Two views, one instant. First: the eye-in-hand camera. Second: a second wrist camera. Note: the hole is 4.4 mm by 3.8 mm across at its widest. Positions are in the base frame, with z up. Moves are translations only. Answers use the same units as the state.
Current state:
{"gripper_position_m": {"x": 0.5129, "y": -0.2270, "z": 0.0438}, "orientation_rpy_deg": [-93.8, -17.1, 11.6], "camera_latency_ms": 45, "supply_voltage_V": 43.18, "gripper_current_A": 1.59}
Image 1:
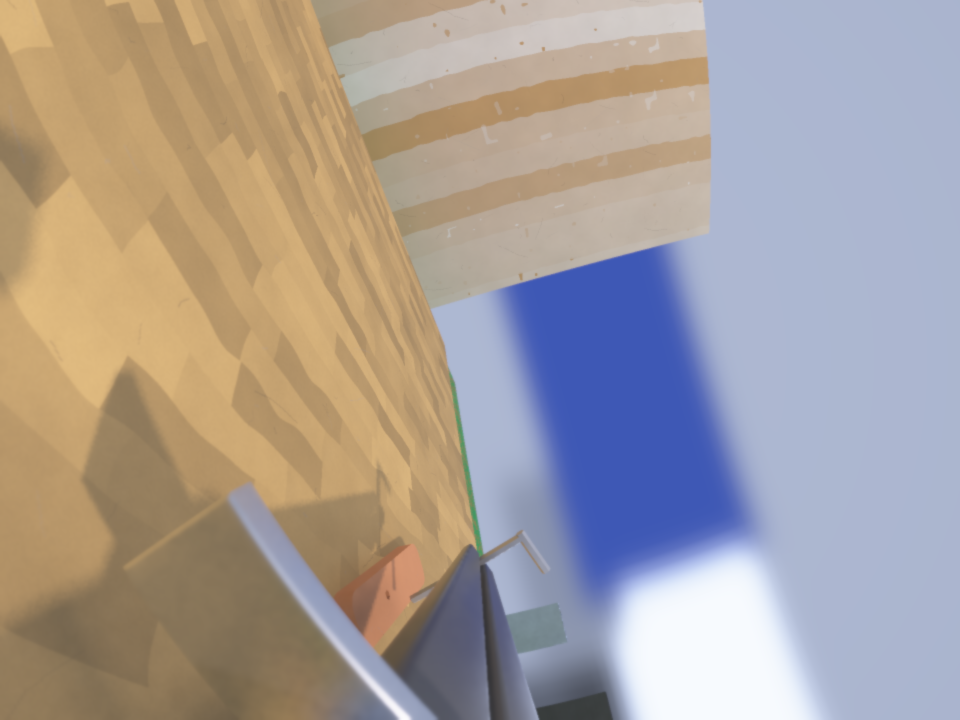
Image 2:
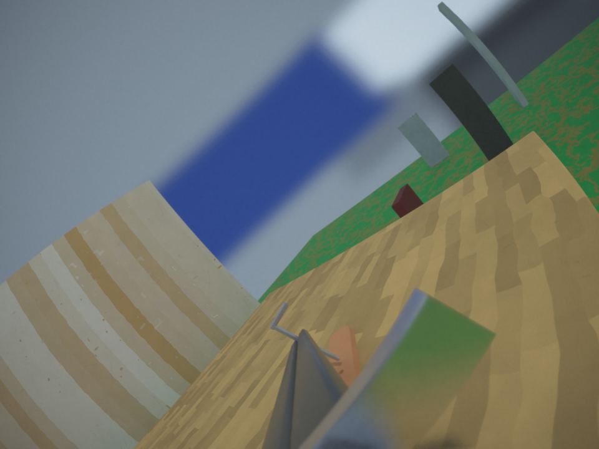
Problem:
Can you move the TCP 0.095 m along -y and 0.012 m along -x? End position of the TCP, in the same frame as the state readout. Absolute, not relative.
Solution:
{"x": 0.5009, "y": -0.3220, "z": 0.0438}
